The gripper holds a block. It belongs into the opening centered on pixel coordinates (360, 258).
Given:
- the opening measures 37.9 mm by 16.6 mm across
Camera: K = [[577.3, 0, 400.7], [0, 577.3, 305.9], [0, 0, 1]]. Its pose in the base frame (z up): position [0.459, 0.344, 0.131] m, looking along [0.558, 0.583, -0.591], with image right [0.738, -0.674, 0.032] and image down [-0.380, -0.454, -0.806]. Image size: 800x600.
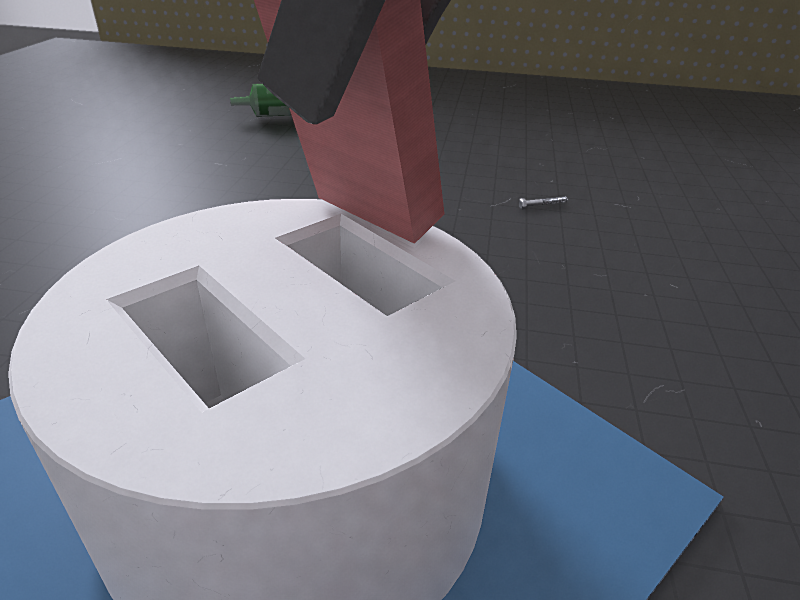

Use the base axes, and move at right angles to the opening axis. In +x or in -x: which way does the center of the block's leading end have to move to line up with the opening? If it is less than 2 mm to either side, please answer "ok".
-x
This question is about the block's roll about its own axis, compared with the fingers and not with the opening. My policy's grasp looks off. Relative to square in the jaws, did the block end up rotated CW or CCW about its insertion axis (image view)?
CW
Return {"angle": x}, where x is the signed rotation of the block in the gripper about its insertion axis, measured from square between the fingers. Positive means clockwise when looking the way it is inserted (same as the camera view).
{"angle": 12}
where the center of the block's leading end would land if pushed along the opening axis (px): [379, 216]
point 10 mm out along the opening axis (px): [360, 220]
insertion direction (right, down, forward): [-0.03, 0.81, 0.59]
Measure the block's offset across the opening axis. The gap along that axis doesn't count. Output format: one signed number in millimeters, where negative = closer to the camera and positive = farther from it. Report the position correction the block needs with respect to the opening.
-21.3
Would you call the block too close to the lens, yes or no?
No
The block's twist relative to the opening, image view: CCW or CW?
CCW
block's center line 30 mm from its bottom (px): [356, 103]
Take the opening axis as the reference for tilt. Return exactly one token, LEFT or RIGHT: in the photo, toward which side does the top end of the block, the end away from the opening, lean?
LEFT
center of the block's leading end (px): [379, 205]
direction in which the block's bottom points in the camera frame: [0.14, 0.62, 0.77]
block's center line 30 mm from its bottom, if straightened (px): [380, 87]
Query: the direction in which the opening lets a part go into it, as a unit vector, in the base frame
[0.00, 0.00, -1.00]
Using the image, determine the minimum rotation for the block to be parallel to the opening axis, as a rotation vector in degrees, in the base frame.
[-4, 17, 0]
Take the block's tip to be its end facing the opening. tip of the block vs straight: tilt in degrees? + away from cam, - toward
+14°
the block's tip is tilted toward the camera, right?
no
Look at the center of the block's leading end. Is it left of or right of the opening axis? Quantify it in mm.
right, 4.6 mm
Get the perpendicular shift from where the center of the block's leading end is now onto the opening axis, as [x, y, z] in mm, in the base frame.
[-17.2, -13.3, 0.0]
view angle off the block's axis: 50 degrees
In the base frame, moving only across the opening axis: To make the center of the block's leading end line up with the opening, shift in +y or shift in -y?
-y
